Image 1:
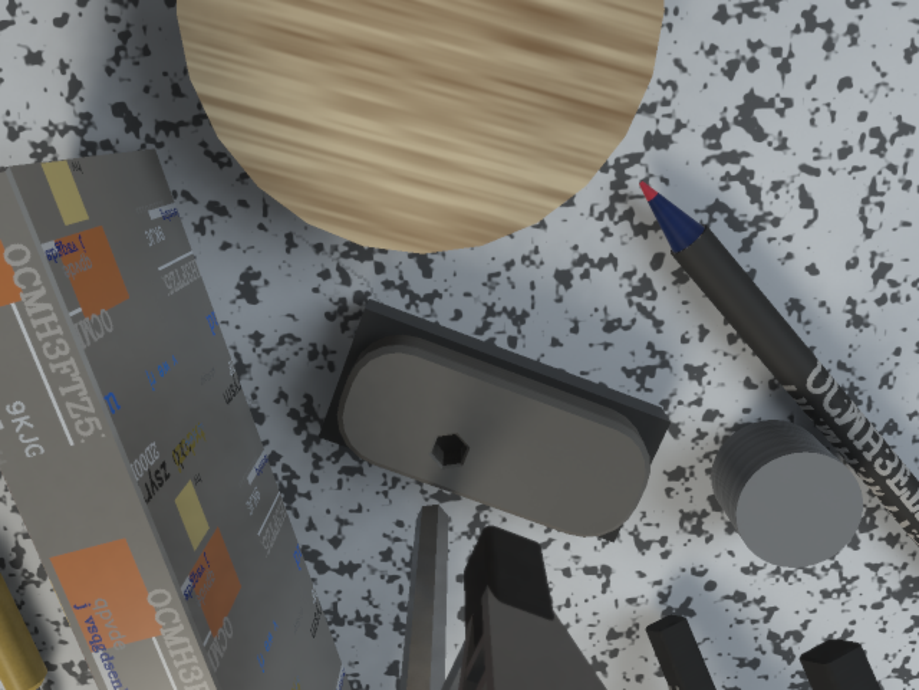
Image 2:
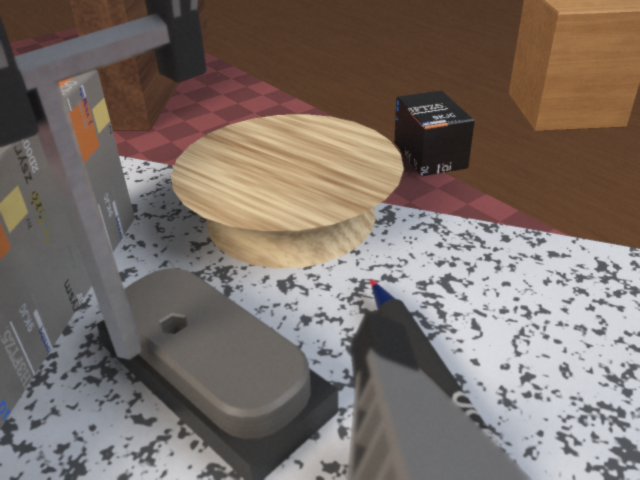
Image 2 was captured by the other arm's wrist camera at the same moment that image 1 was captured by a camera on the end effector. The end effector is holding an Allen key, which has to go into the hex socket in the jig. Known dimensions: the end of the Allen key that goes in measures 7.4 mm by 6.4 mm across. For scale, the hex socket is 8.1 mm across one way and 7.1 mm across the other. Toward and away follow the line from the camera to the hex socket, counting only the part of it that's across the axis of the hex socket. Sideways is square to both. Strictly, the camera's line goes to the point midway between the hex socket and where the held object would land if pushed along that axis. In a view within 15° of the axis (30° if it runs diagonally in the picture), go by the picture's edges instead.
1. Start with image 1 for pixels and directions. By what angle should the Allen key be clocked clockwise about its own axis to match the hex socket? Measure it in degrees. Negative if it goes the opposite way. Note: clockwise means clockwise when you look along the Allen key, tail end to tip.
-2

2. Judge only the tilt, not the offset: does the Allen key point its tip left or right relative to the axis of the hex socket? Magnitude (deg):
left, 1°

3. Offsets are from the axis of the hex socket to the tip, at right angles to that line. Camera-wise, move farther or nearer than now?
Nearer

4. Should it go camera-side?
Yes.

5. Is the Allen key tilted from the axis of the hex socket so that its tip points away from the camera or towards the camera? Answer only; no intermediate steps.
towards

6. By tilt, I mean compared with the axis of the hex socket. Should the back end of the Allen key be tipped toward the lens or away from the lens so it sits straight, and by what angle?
Toward the lens, 2°
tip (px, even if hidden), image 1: (432, 517)
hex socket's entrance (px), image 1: (449, 450)
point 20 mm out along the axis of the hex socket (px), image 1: (447, 488)
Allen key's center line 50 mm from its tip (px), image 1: (424, 657)
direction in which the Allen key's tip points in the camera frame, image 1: [0.00, -0.29, 0.96]
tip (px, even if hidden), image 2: (129, 350)
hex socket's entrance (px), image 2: (172, 323)
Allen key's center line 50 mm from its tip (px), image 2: (80, 203)
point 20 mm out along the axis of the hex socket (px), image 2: (160, 271)
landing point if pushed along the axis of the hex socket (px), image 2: (131, 355)
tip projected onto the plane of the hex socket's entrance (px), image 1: (432, 513)

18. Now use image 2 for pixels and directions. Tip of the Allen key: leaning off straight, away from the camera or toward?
Away

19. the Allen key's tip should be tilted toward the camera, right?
yes
